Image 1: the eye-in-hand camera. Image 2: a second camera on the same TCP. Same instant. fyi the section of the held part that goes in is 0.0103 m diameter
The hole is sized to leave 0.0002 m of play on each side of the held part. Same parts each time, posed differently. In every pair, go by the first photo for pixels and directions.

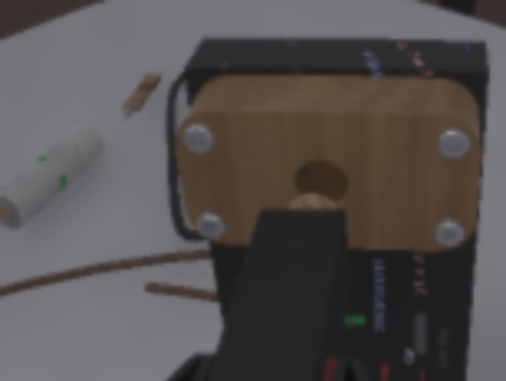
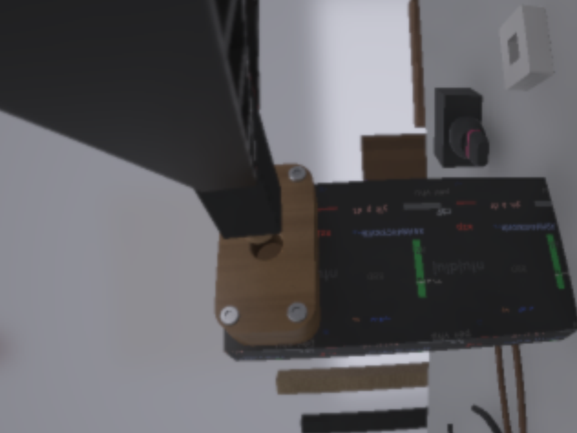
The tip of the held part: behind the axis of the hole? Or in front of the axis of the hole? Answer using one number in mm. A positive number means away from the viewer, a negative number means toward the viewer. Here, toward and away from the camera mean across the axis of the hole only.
-0.1
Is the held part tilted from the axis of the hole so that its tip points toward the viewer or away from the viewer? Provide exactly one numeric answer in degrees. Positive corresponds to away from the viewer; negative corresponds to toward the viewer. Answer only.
0
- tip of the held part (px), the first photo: (313, 215)
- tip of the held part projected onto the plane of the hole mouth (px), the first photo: (320, 184)
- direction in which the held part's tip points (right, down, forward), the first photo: [0.03, -0.61, 0.79]

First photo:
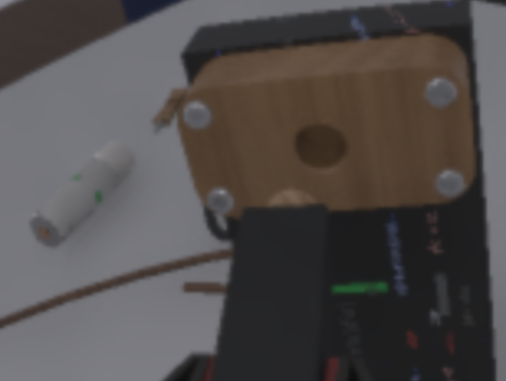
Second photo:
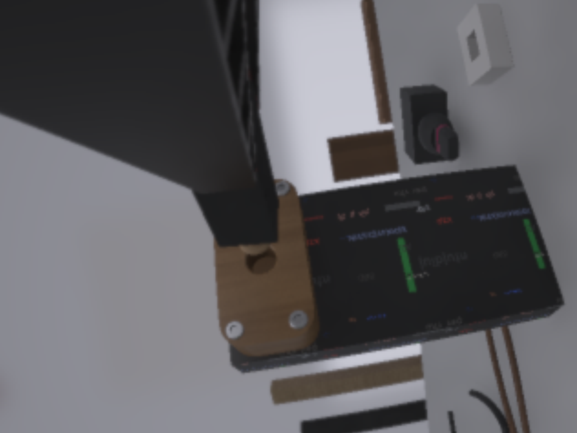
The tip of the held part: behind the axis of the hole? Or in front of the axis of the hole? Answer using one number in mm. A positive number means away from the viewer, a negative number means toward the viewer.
3.2
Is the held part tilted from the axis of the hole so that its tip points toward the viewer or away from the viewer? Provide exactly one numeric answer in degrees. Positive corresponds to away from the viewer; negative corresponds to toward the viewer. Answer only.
0
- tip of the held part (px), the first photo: (293, 210)
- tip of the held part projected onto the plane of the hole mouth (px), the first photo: (307, 159)
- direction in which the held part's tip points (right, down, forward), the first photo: [-0.05, -0.63, 0.77]

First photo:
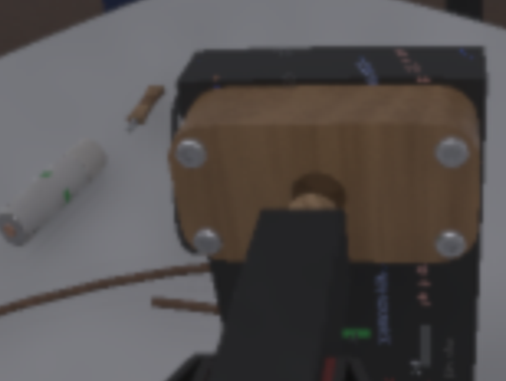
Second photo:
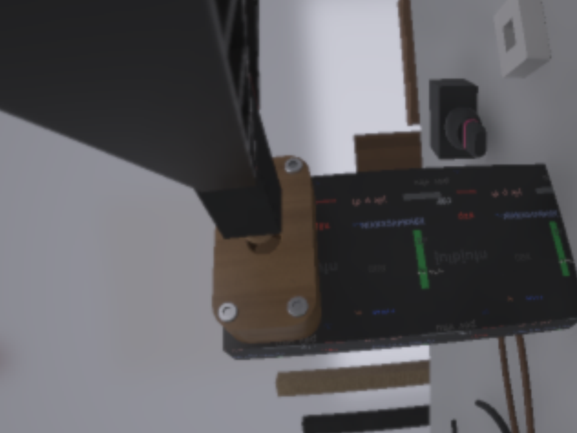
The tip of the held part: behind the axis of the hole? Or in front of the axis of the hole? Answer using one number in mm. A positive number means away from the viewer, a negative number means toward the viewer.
0.0
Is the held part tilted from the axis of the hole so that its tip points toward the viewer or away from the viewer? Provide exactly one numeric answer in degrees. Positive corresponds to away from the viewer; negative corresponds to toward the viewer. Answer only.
0
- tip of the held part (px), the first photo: (313, 215)
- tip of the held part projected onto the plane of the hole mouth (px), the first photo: (317, 198)
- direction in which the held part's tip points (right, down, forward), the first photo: [0.03, -0.61, 0.79]

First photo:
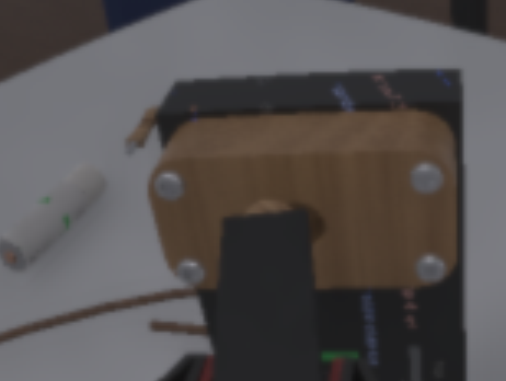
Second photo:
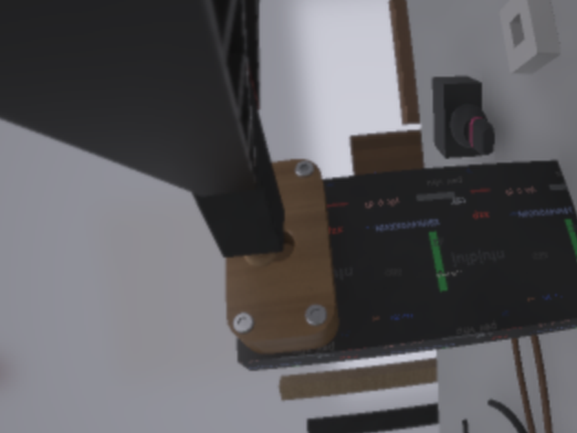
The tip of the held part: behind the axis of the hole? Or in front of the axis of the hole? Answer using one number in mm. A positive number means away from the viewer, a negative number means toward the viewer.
-2.3
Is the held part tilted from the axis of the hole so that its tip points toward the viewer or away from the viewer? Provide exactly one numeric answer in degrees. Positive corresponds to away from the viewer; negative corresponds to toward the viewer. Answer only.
4
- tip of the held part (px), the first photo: (269, 221)
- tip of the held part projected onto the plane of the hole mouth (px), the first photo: (273, 210)
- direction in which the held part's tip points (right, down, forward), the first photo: [-0.15, -0.59, 0.80]

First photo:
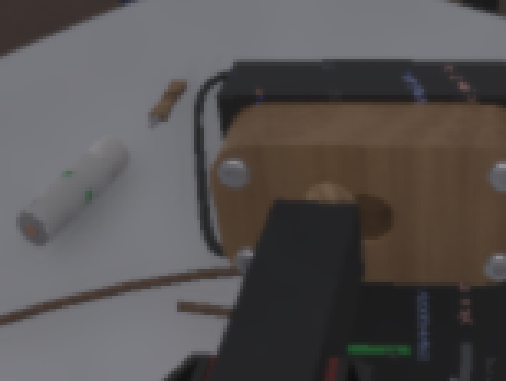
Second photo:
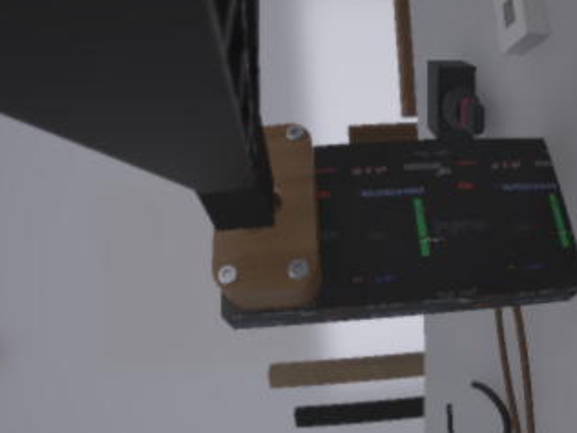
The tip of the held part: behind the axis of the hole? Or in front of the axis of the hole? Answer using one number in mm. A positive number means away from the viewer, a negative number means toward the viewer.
-2.9
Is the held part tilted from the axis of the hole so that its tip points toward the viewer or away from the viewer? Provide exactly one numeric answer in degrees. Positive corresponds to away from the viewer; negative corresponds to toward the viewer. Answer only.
-4
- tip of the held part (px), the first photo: (330, 203)
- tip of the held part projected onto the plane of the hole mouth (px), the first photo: (331, 200)
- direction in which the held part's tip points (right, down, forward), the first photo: [0.10, -0.66, 0.74]
